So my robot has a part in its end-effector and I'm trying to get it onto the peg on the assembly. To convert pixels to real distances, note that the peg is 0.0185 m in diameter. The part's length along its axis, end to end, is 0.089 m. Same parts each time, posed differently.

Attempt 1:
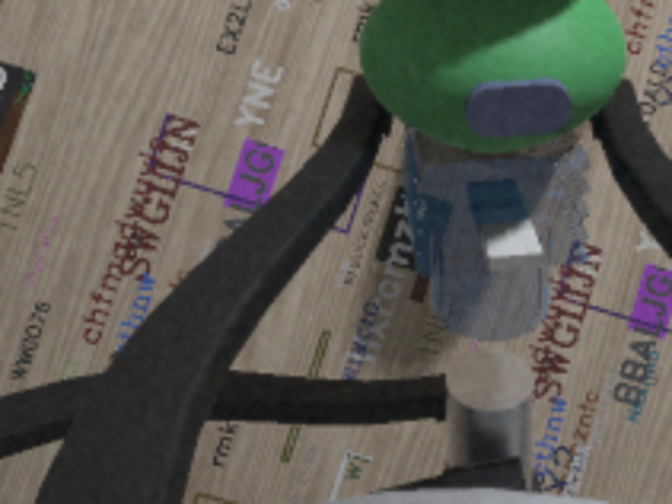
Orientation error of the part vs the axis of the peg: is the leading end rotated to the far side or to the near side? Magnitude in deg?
Near side, 0.2 degrees
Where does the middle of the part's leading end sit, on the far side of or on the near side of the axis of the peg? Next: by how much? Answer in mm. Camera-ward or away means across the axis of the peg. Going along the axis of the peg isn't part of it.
0.0 mm
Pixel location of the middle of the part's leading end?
(489, 302)

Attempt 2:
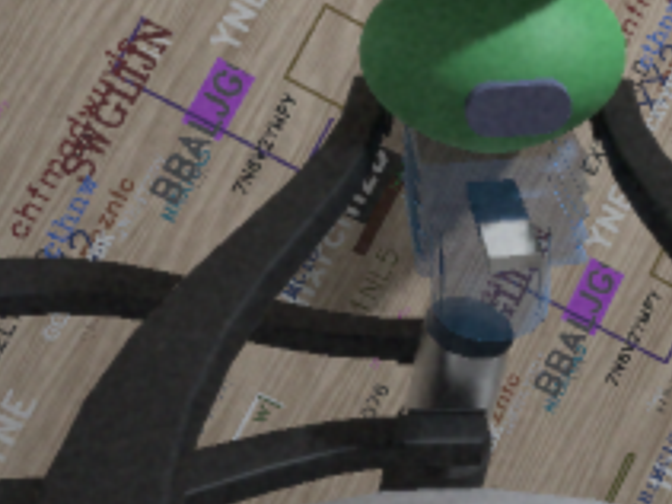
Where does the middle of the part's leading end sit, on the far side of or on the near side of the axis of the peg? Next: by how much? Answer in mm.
Far side, 2.5 mm
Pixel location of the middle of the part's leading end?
(489, 302)

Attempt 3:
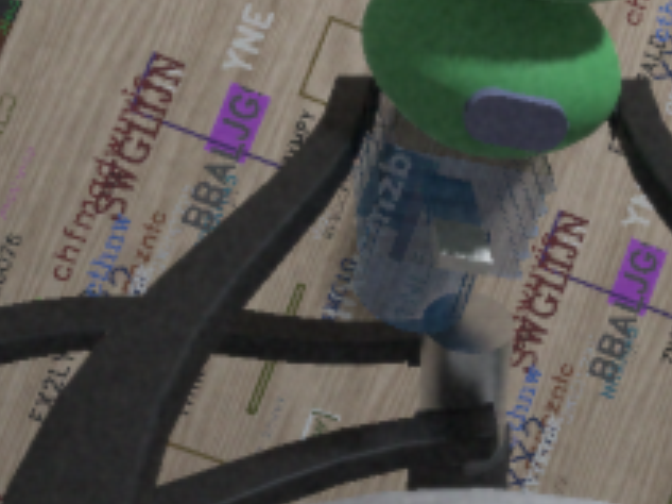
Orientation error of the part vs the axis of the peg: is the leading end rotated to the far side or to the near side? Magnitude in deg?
Far side, 0.5 degrees
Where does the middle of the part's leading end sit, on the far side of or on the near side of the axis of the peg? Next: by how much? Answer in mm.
Far side, 3.3 mm
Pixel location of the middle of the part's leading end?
(408, 291)

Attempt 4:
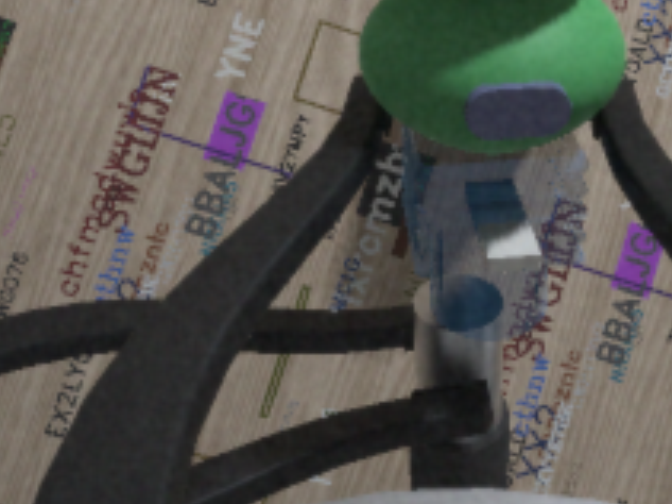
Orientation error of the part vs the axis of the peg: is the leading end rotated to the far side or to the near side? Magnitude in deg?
Far side, 0.6 degrees
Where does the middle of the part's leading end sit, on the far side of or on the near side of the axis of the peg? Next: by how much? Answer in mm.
Near side, 1.7 mm
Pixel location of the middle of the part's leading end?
(487, 301)

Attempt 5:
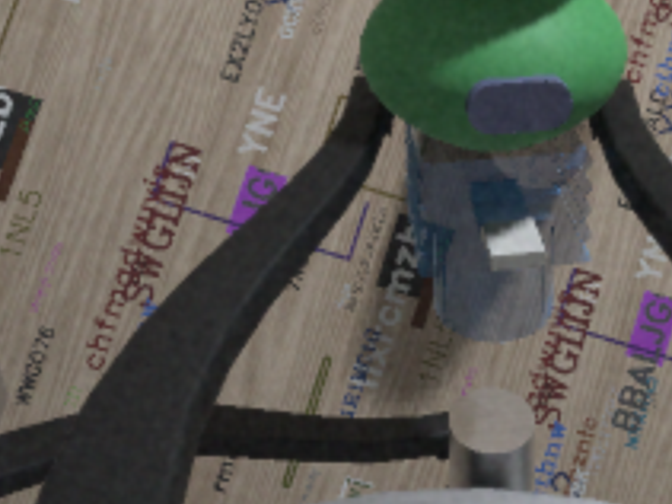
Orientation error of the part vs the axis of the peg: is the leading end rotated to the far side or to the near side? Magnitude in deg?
Near side, 0.8 degrees
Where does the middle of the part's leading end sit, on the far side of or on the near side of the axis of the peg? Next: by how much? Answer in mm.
Near side, 0.4 mm
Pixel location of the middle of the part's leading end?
(493, 304)
